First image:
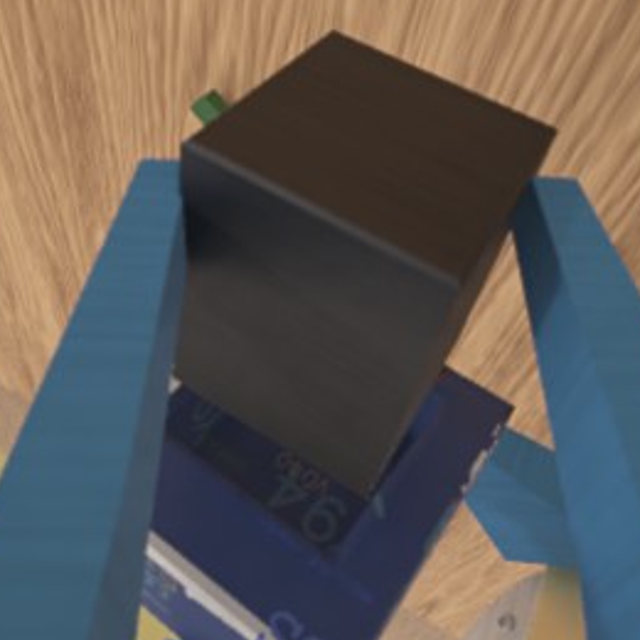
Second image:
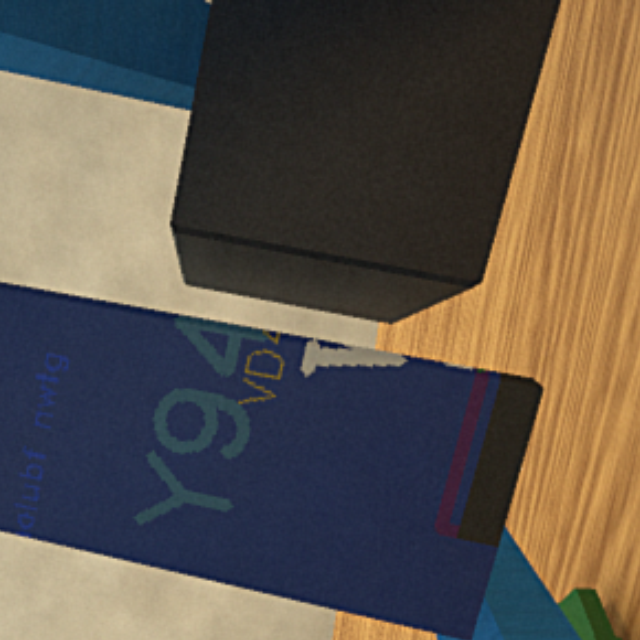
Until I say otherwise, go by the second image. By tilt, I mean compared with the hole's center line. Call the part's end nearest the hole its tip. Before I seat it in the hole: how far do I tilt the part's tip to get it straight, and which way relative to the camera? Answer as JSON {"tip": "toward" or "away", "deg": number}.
{"tip": "toward", "deg": 3}
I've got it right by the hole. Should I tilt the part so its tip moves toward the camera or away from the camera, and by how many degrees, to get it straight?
Tip toward the camera, 3°
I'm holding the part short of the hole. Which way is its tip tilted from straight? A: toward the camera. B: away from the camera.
B
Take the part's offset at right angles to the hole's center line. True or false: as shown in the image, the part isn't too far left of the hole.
True
